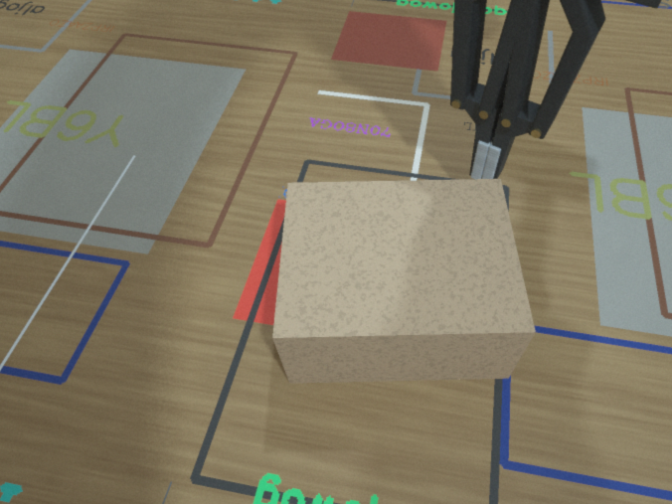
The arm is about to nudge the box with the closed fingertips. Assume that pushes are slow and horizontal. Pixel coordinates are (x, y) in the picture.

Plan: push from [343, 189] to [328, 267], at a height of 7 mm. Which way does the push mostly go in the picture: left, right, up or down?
down

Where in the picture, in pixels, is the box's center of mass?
[397, 279]

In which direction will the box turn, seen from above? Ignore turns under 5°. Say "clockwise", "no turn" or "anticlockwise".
anticlockwise
